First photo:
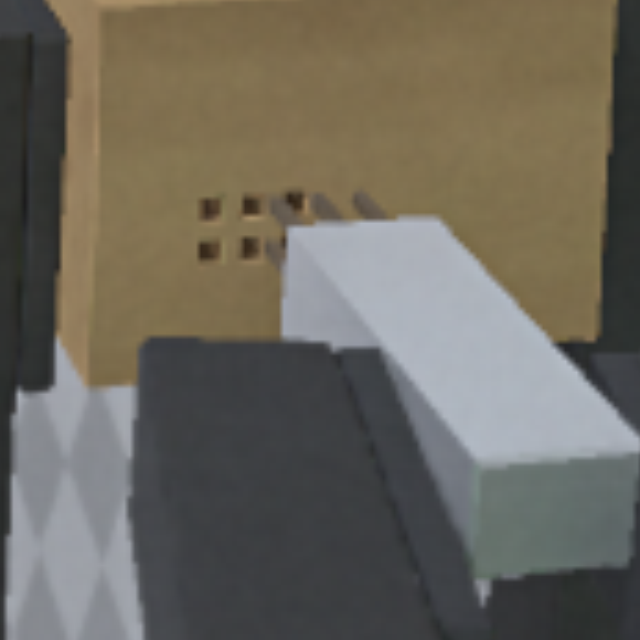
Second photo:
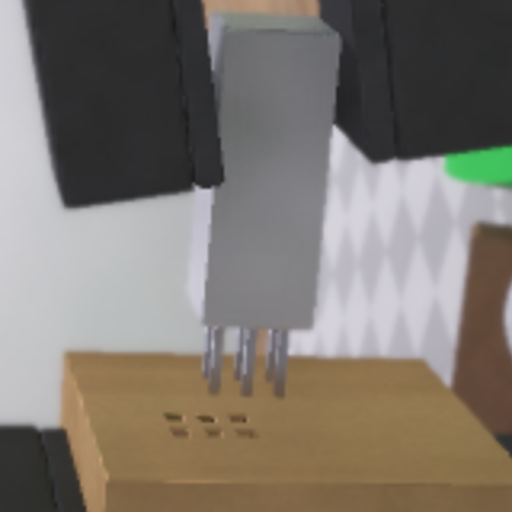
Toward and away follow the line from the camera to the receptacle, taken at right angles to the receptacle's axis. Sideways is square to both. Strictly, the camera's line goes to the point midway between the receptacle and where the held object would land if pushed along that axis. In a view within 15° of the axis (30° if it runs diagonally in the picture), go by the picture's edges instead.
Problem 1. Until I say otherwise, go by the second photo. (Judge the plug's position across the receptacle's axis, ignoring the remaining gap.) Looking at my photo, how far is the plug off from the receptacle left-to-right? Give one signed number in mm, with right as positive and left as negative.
+2.3 mm
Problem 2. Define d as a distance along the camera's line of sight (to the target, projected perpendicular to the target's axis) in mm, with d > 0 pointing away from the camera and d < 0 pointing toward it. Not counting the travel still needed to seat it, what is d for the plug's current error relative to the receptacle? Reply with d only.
2.0
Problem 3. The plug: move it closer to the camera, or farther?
Closer
